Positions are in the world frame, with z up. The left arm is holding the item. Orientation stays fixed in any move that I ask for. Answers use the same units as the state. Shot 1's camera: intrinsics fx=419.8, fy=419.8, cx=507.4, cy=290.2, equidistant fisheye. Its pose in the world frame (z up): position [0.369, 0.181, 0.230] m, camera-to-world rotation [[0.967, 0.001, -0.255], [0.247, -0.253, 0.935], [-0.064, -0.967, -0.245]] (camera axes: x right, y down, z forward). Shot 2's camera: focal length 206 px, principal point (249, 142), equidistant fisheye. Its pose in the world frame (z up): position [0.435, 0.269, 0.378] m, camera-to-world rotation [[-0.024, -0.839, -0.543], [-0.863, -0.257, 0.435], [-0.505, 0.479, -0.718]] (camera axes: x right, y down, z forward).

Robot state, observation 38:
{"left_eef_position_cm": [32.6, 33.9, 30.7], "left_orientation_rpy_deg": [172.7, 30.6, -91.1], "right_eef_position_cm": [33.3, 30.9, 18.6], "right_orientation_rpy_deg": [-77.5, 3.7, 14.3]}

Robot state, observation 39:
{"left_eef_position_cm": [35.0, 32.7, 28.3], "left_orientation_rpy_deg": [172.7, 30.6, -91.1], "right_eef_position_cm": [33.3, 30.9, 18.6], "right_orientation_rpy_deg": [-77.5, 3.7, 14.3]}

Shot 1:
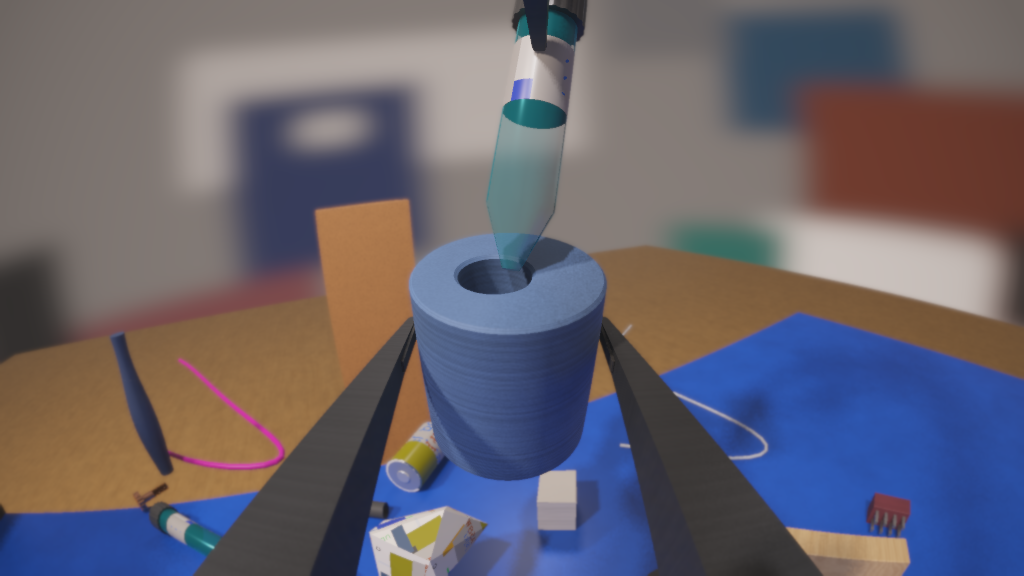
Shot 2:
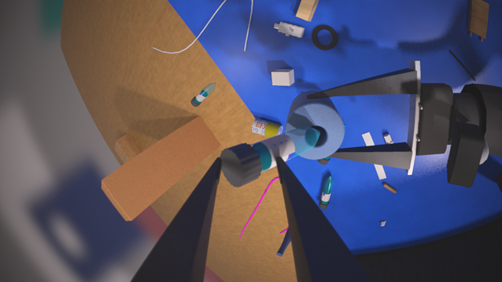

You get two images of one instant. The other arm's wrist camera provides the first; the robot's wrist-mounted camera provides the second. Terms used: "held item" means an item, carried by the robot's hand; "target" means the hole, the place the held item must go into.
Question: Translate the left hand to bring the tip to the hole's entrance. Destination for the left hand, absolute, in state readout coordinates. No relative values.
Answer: [34.5, 32.8, 28.2]

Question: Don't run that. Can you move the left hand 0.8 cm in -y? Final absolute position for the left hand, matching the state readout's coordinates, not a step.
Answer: [35.0, 31.9, 28.3]

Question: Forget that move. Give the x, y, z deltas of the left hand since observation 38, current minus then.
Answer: [2.4, -1.2, -2.4]
